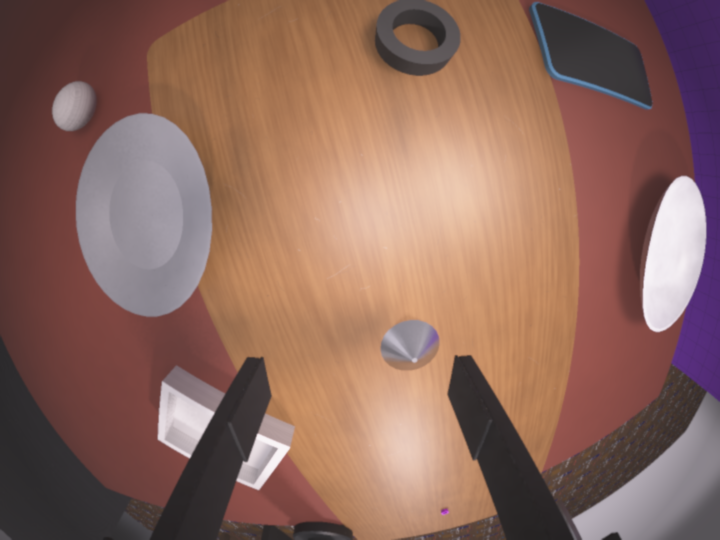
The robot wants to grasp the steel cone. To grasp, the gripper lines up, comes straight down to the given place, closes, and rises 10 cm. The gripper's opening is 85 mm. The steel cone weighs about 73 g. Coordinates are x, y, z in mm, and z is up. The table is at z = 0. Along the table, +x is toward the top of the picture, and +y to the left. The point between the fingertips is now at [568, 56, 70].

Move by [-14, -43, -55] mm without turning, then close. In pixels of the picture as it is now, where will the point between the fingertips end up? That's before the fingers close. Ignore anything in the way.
[424, 341]

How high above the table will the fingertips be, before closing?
15 mm

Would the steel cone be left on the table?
Yes.

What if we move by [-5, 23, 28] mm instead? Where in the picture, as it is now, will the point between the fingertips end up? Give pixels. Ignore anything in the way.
[300, 431]

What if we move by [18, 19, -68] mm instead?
[328, 290]

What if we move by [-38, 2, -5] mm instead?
[354, 427]

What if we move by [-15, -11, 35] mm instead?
[387, 461]

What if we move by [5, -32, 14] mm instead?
[437, 388]

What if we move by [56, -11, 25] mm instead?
[396, 278]

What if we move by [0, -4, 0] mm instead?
[368, 380]

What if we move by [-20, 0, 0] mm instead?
[359, 411]
